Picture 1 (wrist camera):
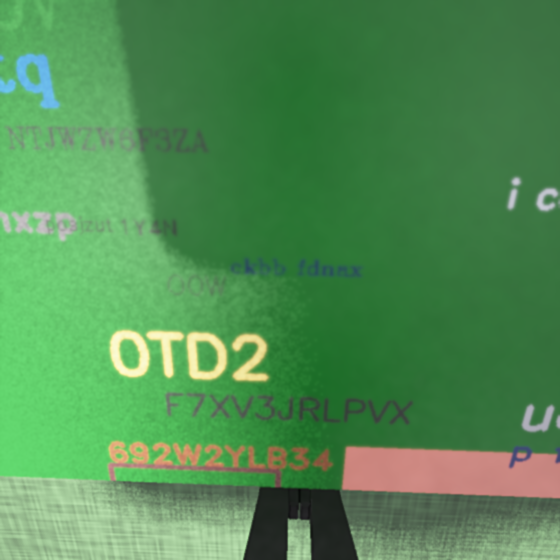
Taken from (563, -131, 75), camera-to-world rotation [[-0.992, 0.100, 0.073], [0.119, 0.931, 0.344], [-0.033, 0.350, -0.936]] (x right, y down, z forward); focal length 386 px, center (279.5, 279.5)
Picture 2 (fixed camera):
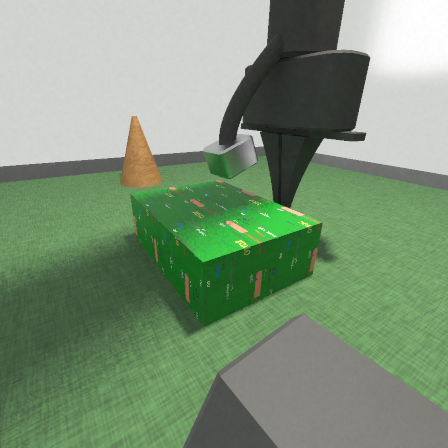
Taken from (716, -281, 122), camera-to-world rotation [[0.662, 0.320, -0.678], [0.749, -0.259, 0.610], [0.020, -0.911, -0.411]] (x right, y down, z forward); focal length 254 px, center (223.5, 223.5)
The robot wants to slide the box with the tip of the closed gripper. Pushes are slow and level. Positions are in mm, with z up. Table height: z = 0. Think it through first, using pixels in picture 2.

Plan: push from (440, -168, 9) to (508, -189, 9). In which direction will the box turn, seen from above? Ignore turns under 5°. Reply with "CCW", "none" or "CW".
Center of mass: (214, 230)
Path: (139, 212) to (149, 238)
Looking along the push, its line passes 52 mm right of the center of mass.
Pushing on the right turns it counterclockwise.
Answer: CCW
